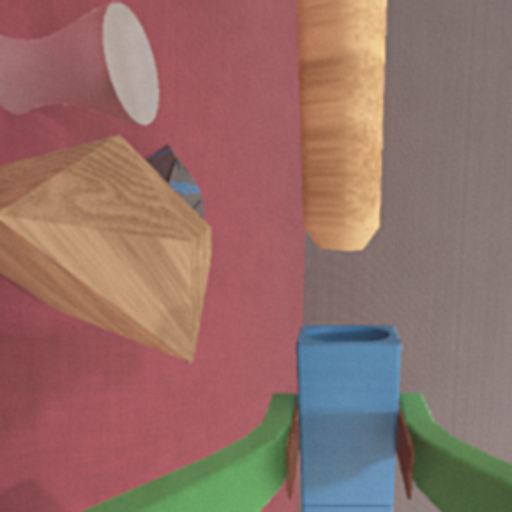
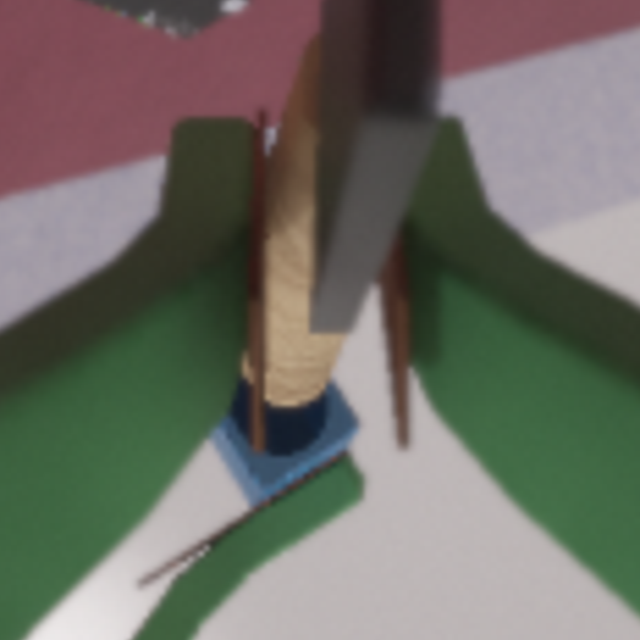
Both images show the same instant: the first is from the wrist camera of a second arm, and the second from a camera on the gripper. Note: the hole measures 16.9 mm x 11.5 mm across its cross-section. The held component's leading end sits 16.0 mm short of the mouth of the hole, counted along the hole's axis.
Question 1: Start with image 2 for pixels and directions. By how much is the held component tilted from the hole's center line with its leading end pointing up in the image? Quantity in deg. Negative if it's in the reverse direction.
0

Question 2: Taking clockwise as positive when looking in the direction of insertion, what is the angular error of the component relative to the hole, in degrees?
35°

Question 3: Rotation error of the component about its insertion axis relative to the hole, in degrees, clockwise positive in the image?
+35

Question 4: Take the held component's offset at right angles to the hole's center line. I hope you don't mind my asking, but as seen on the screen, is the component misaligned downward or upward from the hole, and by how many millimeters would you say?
Upward, 3 mm
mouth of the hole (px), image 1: (348, 333)
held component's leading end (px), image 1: (340, 248)
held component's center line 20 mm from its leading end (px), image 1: (340, 128)
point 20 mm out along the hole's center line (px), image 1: (348, 227)
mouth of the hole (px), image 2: (269, 388)
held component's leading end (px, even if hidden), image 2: (288, 341)
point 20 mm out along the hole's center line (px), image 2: (273, 361)
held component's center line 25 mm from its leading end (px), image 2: (297, 296)
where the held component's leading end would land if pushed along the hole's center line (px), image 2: (283, 364)
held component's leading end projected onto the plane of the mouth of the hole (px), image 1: (340, 330)

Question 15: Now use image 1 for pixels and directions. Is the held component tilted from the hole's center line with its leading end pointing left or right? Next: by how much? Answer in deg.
0°
